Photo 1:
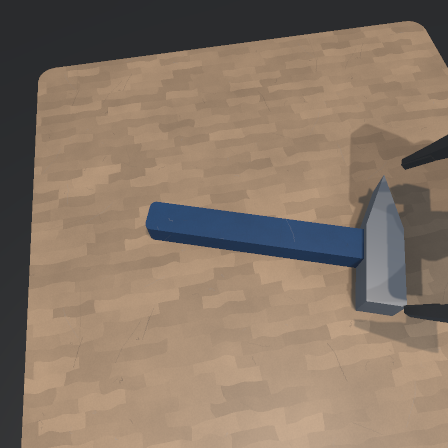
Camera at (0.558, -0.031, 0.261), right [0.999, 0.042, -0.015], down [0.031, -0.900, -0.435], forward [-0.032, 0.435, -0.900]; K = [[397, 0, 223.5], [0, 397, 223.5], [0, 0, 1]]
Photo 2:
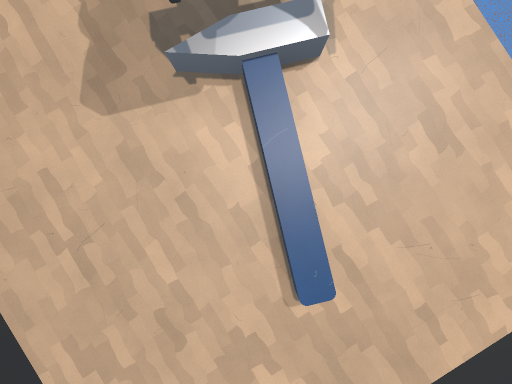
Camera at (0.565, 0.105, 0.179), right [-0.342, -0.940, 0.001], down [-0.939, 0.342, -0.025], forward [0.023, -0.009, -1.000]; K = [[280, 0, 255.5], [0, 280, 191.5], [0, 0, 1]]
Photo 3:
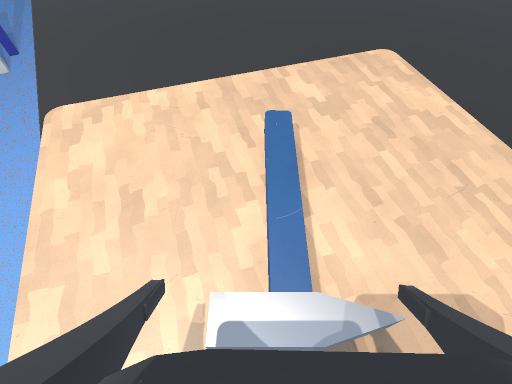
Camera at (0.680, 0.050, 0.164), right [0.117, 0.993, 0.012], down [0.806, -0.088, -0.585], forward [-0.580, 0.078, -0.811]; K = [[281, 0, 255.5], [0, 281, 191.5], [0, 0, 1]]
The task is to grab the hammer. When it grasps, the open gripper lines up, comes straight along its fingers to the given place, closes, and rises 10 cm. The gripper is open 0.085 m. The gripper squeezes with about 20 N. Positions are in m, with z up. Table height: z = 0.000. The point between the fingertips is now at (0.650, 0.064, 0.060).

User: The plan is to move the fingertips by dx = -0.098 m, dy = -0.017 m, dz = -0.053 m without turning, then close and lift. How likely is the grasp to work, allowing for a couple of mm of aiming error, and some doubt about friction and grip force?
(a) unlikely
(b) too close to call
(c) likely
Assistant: a

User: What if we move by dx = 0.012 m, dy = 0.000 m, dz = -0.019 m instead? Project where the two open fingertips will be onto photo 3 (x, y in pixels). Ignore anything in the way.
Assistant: (174, 331) and (390, 336)

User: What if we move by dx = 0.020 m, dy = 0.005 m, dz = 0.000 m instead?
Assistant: (175, 346) and (437, 352)

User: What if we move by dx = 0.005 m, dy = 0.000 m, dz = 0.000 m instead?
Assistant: (164, 300) and (403, 305)
